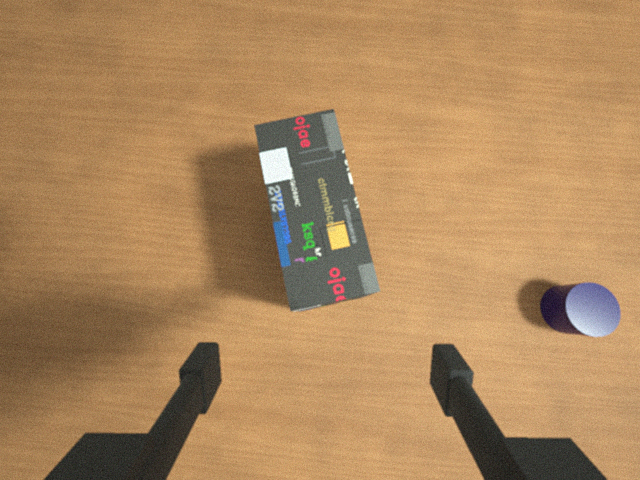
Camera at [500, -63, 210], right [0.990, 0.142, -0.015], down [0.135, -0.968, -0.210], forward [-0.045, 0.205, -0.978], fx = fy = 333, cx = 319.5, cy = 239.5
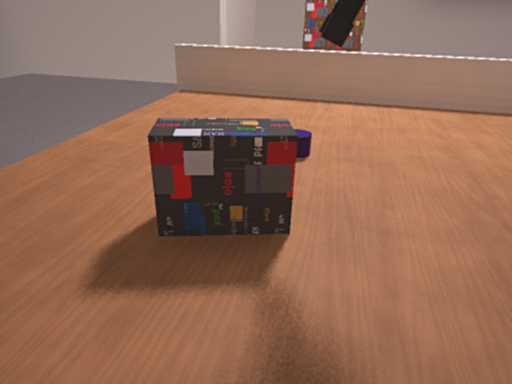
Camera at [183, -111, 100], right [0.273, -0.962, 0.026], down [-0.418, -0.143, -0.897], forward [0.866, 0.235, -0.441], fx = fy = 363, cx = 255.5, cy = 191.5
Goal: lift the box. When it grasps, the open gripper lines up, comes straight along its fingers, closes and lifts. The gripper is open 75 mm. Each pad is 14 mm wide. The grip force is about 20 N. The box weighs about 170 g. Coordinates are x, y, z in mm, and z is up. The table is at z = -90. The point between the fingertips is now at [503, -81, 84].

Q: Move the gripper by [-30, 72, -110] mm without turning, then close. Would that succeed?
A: No.

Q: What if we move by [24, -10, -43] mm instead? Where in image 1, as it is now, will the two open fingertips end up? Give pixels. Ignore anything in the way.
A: [292, 377] and [451, 379]
